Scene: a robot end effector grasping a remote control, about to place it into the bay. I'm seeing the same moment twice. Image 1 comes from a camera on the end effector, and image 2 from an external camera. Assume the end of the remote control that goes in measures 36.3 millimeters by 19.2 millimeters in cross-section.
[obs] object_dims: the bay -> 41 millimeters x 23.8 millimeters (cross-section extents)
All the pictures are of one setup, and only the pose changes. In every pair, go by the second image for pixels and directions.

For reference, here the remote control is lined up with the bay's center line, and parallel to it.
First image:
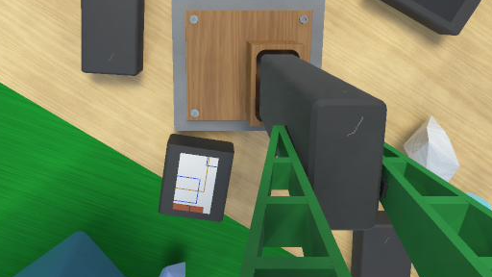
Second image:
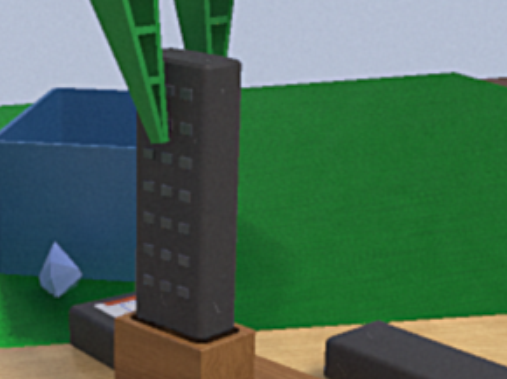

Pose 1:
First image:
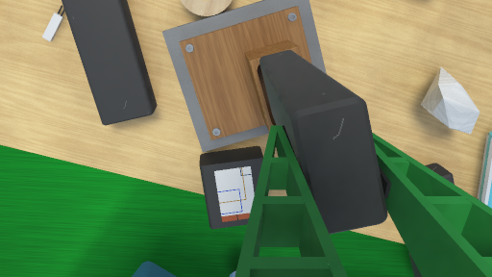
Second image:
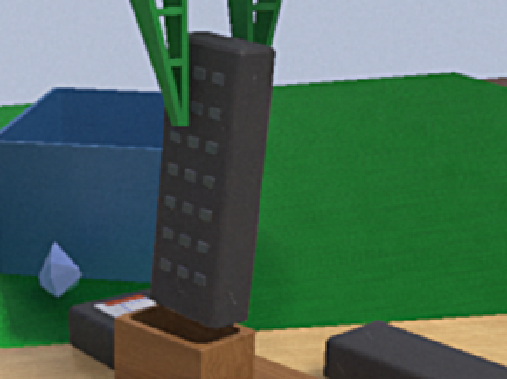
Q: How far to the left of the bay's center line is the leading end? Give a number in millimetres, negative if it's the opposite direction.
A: -5
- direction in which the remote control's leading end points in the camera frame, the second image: [-0.08, 0.93, 0.37]
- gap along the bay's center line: 7 mm

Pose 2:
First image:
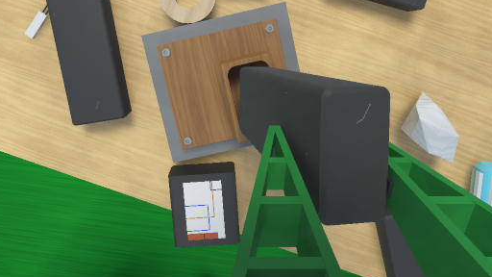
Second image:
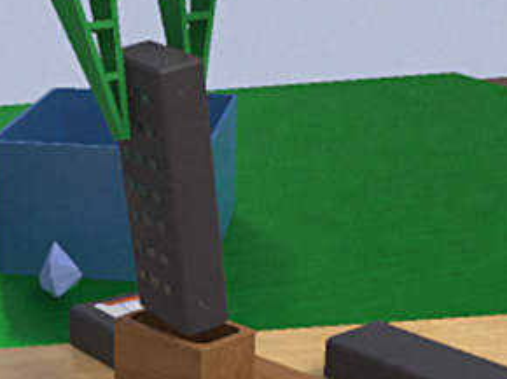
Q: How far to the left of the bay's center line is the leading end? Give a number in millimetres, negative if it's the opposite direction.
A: 0
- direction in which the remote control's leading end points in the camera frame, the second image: [0.10, 0.88, 0.47]
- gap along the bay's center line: 4 mm

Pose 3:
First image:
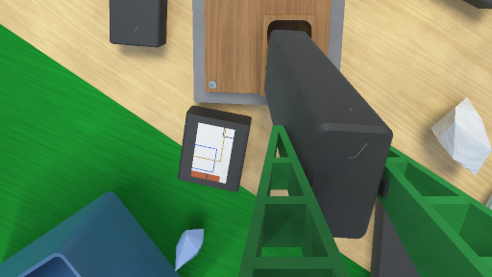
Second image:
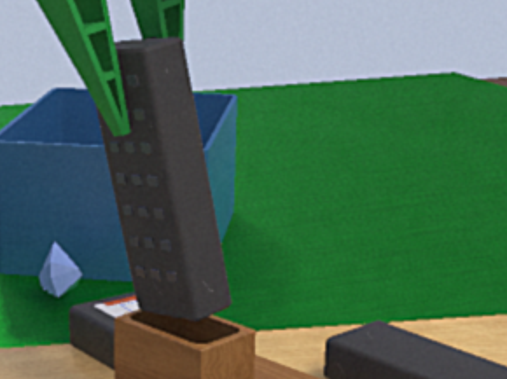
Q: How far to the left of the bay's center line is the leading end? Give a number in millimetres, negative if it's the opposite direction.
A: 0
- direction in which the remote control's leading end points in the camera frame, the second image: [0.18, 0.93, 0.33]
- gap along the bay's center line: 5 mm
